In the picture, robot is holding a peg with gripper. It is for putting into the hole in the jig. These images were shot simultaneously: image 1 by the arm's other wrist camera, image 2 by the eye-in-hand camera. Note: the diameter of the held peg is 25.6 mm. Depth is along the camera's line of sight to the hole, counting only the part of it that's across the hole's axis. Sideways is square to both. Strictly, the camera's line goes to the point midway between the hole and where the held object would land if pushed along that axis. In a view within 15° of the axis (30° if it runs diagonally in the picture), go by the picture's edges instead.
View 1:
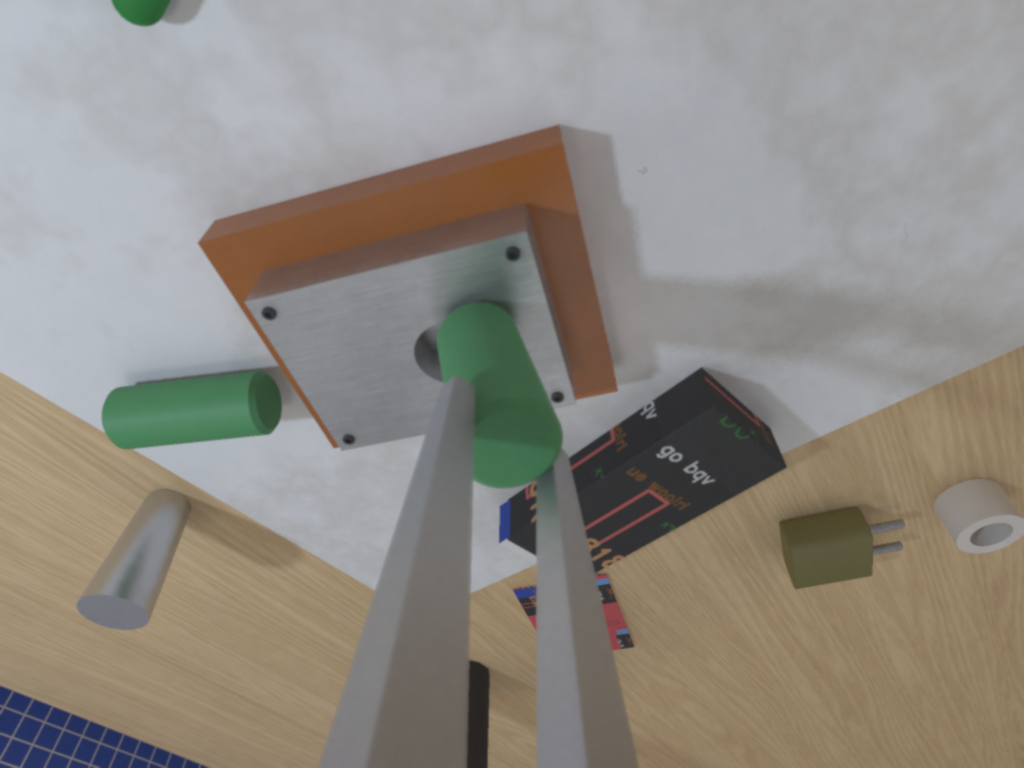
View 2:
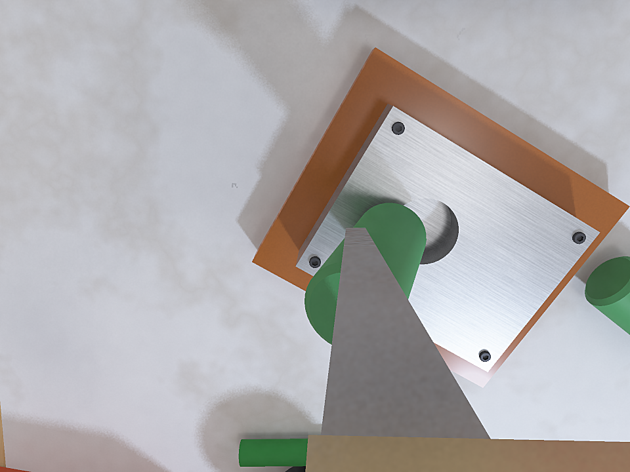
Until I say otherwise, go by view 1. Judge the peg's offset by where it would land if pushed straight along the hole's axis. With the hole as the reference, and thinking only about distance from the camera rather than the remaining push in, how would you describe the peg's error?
Closer to the camera than the target

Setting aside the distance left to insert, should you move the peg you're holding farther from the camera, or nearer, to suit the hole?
Farther

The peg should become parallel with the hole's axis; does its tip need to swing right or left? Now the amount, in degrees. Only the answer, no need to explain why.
8° right

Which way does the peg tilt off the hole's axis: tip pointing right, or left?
Left

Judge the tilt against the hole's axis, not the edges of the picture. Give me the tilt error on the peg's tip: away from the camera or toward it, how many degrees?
Away from the camera, 13°

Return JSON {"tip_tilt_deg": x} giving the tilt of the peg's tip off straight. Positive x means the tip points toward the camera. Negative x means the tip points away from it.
{"tip_tilt_deg": -13}
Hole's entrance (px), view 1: [453, 354]
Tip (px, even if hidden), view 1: [477, 337]
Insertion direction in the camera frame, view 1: [0.00, -0.65, 0.76]
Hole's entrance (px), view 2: [423, 232]
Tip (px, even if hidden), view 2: [391, 235]
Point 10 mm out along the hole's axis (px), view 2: [428, 240]
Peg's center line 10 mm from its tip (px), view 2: [386, 244]
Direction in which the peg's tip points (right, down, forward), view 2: [0.31, -0.31, 0.90]
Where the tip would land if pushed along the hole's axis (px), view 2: [390, 232]
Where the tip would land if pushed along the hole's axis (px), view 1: [477, 332]

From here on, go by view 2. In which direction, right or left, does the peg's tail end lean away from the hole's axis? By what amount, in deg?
15° left

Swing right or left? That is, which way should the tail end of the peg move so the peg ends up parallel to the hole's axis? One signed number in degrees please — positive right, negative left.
+15
